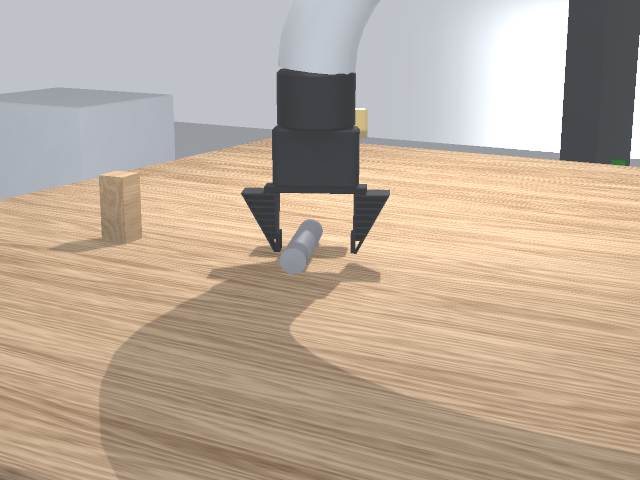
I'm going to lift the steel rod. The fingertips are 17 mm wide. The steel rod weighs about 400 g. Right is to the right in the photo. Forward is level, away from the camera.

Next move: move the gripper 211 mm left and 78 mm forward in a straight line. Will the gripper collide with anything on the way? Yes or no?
Yes
